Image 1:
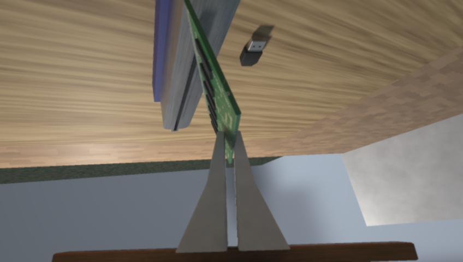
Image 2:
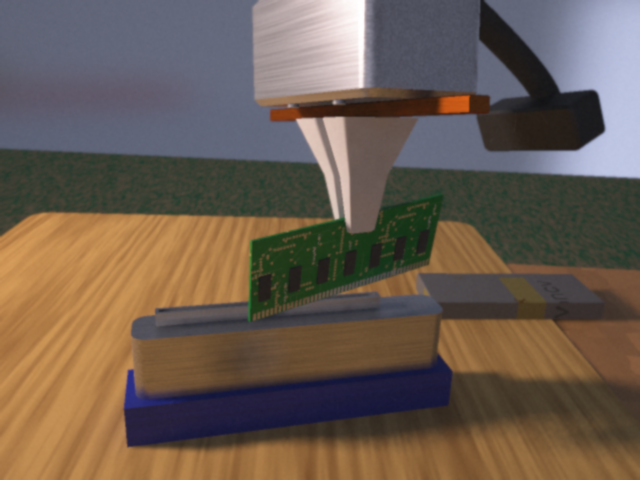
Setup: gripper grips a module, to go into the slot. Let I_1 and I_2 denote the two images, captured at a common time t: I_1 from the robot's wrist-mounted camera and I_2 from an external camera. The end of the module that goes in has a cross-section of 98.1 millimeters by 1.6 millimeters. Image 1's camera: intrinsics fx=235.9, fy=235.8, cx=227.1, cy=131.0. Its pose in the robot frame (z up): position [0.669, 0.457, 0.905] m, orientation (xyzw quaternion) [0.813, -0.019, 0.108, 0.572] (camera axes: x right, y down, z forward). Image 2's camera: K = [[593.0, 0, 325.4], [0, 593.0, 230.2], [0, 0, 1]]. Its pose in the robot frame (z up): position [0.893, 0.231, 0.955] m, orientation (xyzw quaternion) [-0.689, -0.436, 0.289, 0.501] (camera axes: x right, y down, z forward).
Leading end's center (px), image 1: (201, 77)
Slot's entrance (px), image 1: (183, 101)
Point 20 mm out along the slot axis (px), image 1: (187, 130)
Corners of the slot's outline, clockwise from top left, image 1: (195, 50), (200, 50), (176, 129), (173, 130)
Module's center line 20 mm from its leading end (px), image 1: (216, 112)
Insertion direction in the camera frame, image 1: [-0.20, -0.93, 0.32]
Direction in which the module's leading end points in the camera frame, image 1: [-0.39, -0.89, 0.24]
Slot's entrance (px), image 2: (272, 302)
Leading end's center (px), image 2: (346, 290)
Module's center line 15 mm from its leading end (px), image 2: (349, 263)
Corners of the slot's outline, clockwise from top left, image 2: (162, 309), (371, 293), (373, 295), (162, 311)
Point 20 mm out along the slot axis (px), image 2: (272, 261)
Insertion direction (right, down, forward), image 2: [-0.04, 0.94, 0.33]
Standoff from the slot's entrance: 5.0 mm
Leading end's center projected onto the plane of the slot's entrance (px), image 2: (345, 300)
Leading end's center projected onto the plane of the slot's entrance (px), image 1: (200, 69)

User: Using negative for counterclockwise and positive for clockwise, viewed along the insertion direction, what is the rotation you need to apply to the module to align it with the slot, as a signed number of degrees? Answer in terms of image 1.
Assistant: +19°

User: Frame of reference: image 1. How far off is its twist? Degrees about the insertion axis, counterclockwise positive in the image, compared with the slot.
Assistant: +19

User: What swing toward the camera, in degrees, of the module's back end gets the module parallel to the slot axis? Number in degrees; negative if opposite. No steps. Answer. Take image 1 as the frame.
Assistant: 3

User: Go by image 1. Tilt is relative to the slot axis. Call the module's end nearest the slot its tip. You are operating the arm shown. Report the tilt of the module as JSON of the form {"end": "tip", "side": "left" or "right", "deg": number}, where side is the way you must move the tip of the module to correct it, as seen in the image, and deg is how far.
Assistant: {"end": "tip", "side": "right", "deg": 12}

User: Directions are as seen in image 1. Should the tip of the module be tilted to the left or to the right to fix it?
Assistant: The tip should be tilted to the right.

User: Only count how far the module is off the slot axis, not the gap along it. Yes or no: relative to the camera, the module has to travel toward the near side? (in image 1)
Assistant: No

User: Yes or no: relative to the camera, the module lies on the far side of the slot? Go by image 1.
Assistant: No

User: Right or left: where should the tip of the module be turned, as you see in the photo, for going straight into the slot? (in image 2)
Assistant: right

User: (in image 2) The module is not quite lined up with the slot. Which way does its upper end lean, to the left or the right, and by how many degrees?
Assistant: To the right, 3°
